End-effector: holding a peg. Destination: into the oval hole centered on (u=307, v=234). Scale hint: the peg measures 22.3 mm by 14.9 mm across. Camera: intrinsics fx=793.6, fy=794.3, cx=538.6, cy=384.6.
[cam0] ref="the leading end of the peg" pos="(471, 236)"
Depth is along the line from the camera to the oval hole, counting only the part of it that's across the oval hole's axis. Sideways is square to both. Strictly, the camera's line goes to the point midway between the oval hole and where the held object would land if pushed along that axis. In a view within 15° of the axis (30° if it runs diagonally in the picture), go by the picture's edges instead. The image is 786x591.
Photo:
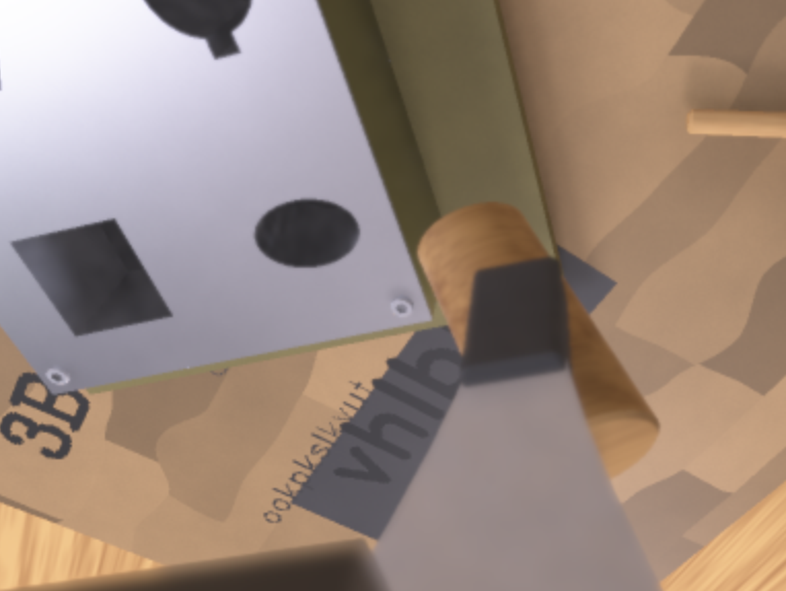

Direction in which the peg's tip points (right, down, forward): [-0.34, -0.64, 0.69]
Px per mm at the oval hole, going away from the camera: 4.0
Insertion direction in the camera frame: [0.00, -0.61, 0.79]
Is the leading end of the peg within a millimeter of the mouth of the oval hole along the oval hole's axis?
No
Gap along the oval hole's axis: 15 mm
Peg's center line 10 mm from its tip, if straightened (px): (467, 261)
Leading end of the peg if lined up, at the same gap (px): (290, 268)
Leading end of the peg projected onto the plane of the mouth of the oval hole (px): (475, 204)
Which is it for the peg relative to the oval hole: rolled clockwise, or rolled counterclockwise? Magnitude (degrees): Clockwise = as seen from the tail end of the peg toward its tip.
1° clockwise
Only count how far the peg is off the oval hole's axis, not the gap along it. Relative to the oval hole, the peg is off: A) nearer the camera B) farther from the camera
A
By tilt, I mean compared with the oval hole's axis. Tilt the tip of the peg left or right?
Right
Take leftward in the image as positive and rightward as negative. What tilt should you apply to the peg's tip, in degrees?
-20°
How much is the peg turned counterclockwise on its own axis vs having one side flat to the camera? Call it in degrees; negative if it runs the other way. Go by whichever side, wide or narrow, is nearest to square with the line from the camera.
-11
